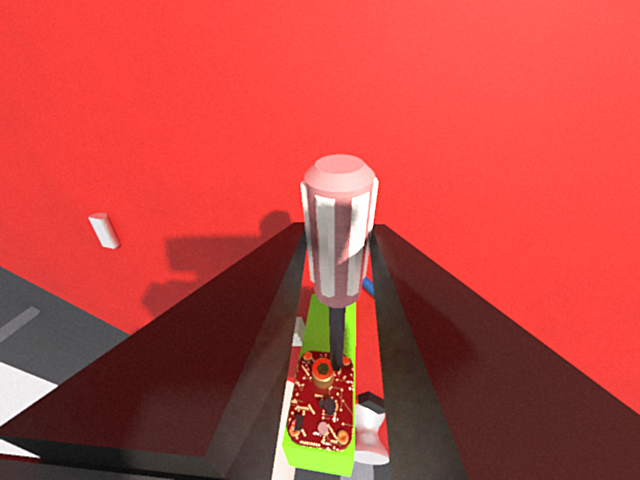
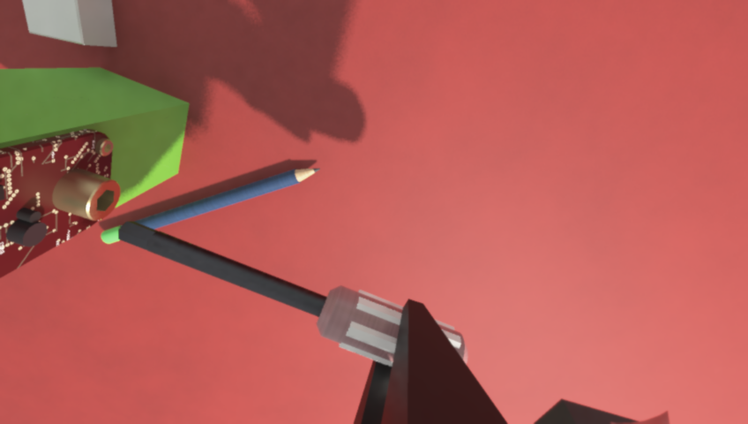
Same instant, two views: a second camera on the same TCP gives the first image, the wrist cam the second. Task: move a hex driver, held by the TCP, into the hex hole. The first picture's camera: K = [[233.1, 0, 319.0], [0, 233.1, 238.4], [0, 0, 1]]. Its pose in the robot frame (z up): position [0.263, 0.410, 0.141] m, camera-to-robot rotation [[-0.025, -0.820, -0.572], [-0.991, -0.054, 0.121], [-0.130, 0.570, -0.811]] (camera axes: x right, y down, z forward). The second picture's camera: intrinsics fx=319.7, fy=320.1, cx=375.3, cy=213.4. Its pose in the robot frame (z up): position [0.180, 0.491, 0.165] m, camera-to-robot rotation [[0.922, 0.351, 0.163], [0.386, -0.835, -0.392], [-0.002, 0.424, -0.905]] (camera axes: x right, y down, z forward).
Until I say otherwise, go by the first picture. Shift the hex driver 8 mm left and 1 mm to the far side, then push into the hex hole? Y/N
No. Tilt the hex driver's tail end 5 degrees to the far side, pivoting on its tip. Twist it 3 degrees clockwise, as seen from its tail end. Then make that move, and guide it straight in.
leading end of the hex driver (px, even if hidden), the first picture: (336, 365)
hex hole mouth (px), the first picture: (323, 368)
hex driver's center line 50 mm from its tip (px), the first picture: (337, 320)
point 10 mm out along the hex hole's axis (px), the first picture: (322, 360)
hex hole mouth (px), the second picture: (105, 200)
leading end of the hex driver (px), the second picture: (125, 229)
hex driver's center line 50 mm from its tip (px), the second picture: (267, 285)
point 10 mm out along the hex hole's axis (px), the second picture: (138, 211)
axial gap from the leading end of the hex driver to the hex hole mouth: 7 mm
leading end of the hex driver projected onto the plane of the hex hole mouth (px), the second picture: (103, 222)
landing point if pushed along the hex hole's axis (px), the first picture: (336, 371)
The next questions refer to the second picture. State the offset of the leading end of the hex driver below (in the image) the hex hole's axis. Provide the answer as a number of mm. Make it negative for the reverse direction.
7
